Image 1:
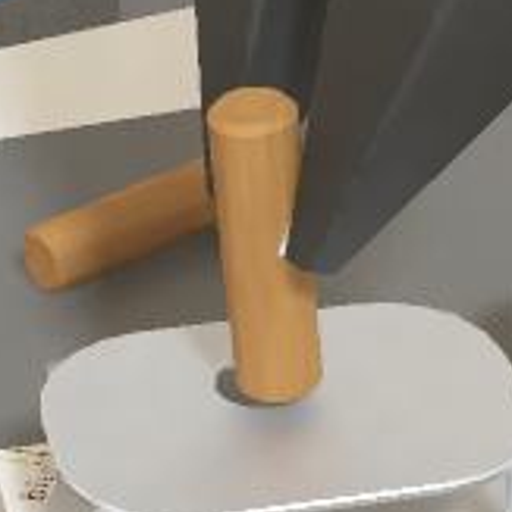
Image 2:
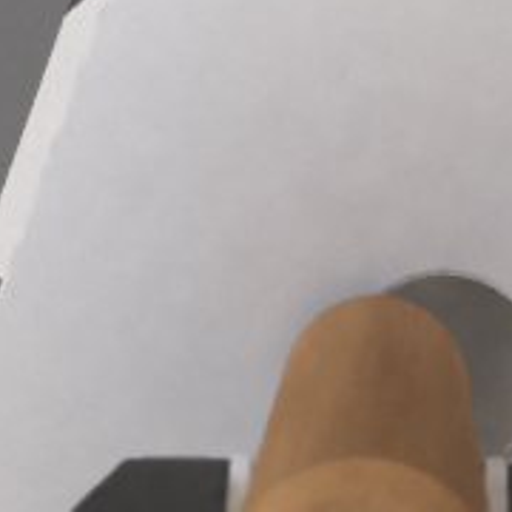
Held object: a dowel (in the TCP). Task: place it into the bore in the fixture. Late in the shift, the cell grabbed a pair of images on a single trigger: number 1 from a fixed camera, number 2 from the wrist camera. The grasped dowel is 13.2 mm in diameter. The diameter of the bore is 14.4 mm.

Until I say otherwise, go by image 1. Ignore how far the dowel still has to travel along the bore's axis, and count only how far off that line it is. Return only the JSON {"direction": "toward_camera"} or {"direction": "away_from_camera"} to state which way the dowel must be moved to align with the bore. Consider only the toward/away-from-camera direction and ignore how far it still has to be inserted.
{"direction": "away_from_camera"}

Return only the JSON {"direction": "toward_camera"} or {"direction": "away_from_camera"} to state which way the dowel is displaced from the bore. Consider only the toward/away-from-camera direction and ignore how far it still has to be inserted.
{"direction": "toward_camera"}

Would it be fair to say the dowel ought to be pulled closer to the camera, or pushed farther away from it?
pushed

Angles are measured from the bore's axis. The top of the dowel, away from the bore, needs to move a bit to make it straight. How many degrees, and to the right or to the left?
5° to the right

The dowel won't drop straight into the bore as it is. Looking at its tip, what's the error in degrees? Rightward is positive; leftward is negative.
+5°

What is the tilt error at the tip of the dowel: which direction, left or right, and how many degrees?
Right, 5°

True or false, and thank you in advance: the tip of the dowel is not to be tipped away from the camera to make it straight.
True

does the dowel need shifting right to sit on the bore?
no

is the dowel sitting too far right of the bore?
yes
